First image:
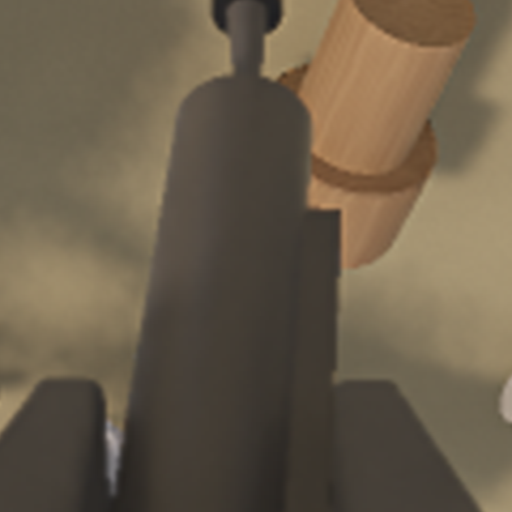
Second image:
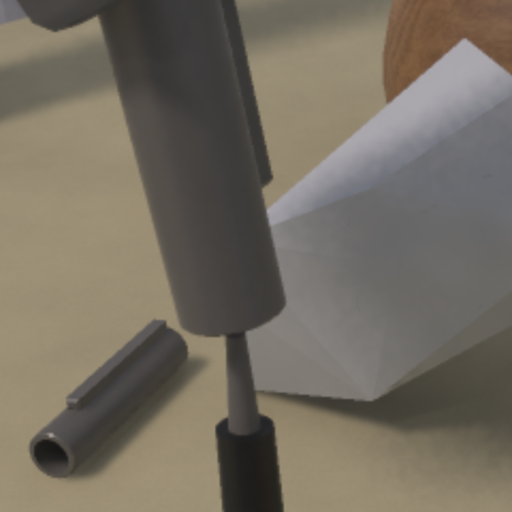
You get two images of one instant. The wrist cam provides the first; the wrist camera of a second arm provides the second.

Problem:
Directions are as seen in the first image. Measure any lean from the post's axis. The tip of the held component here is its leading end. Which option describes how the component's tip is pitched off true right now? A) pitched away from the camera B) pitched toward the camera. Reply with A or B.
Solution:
A
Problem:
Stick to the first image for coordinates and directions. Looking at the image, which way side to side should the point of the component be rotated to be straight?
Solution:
Left
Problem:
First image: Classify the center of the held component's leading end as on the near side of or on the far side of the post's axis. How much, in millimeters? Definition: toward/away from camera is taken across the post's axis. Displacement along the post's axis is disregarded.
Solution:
0.2 mm to the far side
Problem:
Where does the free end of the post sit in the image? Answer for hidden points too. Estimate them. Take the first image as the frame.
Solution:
(247, 102)
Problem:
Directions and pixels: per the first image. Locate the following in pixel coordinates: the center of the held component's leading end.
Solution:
(244, 125)
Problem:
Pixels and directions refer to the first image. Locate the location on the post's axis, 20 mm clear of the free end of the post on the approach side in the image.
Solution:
(248, 316)
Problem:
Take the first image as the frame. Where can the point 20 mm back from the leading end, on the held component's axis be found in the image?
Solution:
(222, 325)
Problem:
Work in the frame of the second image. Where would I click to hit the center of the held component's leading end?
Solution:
(233, 313)
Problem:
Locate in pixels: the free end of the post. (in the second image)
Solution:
(235, 333)
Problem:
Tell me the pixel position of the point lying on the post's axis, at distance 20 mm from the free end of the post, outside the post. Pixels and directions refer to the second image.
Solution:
(214, 123)
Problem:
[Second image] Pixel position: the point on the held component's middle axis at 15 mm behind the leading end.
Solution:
(195, 157)
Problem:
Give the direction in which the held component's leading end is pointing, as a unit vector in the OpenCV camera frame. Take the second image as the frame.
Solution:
[0.16, 0.84, 0.51]
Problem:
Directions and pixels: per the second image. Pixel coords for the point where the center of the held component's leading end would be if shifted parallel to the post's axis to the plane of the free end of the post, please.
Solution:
(235, 335)
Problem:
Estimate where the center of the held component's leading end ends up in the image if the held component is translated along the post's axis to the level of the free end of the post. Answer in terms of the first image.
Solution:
(244, 104)
